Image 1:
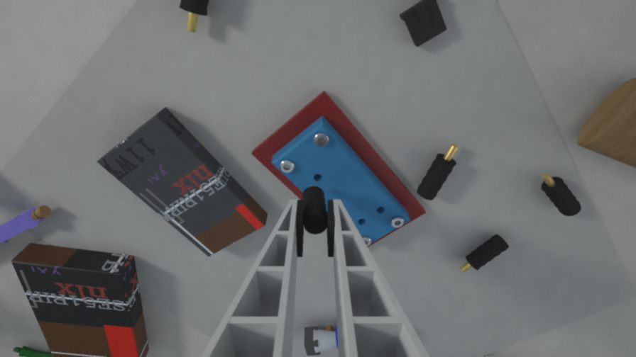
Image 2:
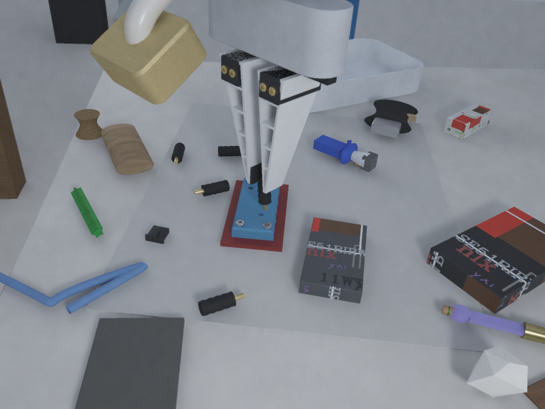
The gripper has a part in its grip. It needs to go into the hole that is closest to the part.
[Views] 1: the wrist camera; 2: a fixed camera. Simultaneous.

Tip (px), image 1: (312, 187)
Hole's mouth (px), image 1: (317, 177)
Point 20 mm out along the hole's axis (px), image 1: (318, 201)
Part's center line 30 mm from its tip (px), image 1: (315, 224)
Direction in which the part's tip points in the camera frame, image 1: [-0.05, -0.46, 0.88]
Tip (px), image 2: (265, 209)
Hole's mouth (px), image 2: (260, 214)
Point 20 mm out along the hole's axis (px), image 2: (261, 193)
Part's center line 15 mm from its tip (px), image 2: (264, 193)
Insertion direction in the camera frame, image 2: [-0.06, 0.82, 0.57]
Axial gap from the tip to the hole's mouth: 5.7 mm
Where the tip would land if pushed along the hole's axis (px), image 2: (264, 214)
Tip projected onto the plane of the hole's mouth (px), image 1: (312, 181)
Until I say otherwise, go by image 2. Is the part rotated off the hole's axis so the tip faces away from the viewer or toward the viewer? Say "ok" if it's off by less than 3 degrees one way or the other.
ok
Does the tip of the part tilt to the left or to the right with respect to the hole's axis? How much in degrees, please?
Right, 5 degrees
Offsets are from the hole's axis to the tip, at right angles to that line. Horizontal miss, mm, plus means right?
3.3 mm
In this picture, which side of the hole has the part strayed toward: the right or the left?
It has strayed toward the right.
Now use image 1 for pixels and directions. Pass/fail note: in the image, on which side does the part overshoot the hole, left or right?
Left
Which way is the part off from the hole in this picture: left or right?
left
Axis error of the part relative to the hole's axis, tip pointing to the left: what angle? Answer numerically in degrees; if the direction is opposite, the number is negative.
3
